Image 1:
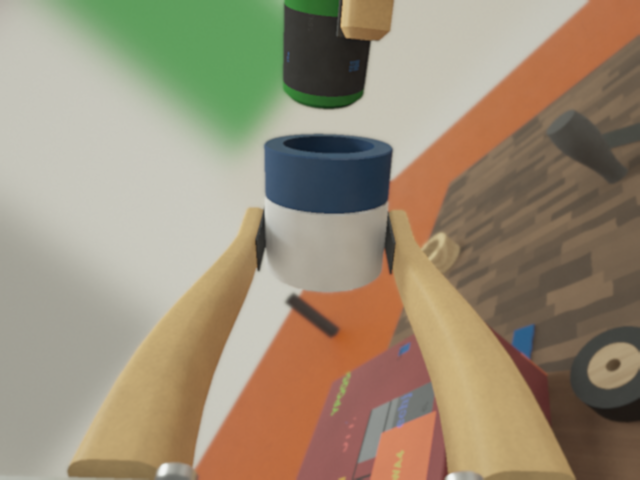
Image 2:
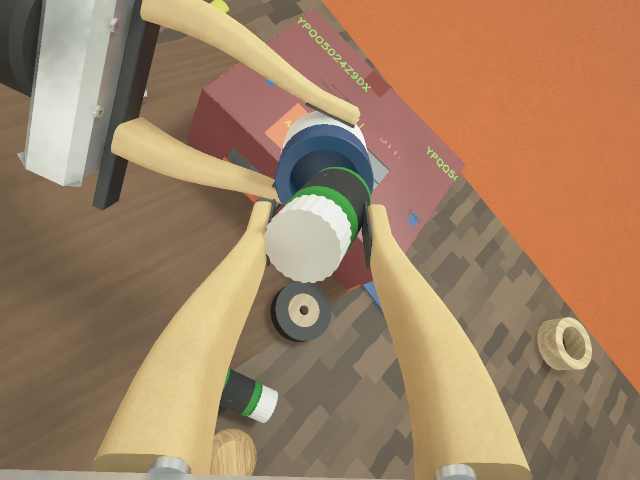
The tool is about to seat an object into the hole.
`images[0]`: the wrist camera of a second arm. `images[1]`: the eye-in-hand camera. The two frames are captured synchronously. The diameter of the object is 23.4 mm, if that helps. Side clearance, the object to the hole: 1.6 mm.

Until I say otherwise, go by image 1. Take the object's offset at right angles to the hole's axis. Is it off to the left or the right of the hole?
left
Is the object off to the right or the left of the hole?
It's off to the left.
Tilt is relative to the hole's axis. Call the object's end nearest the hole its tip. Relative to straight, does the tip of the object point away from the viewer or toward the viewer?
away
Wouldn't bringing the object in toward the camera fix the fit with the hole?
Yes
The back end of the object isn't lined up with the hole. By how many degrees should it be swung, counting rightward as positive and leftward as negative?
-3°
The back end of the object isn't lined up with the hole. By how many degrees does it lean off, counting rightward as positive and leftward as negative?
+3°
